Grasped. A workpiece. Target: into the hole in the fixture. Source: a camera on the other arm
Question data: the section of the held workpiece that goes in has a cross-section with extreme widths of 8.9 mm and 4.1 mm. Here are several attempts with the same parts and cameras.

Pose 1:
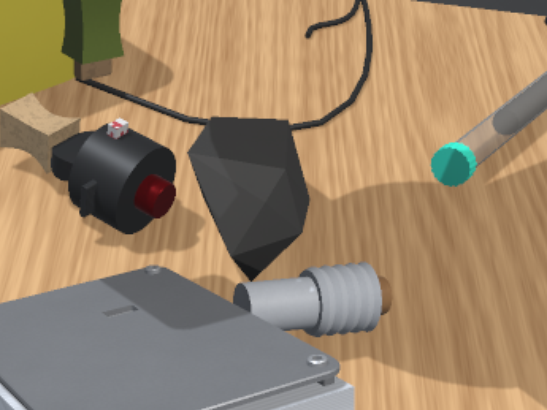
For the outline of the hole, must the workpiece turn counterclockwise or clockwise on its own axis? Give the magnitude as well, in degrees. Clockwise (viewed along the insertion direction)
4.0° clockwise

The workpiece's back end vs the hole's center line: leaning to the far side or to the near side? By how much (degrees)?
10.6° to the near side

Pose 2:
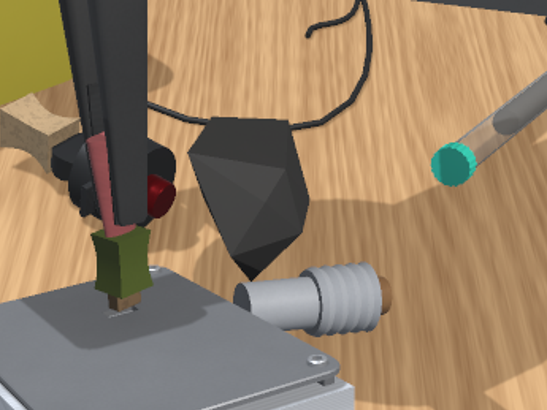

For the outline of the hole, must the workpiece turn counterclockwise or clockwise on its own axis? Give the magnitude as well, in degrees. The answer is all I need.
16.7° clockwise

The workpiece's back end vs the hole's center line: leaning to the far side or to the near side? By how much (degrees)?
3.2° to the near side

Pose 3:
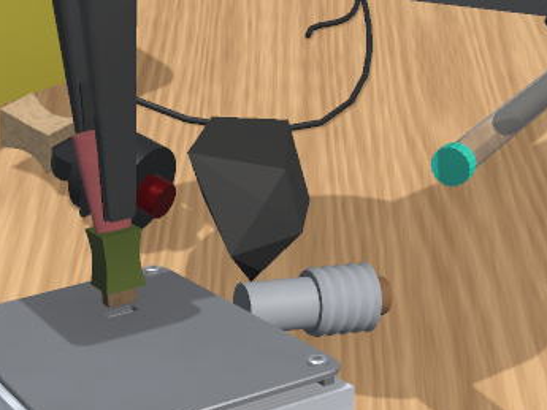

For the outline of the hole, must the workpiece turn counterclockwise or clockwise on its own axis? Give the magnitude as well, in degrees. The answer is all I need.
0.0°

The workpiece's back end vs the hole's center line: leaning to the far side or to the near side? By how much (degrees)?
0.0°

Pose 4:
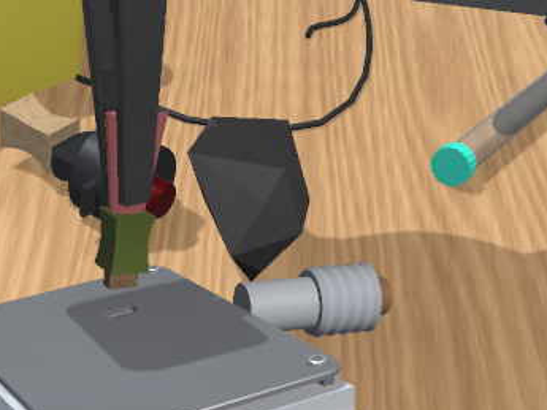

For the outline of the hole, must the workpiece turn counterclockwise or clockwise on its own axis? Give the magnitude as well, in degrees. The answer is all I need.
0.0°

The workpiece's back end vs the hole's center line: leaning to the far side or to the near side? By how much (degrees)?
0.7° to the near side
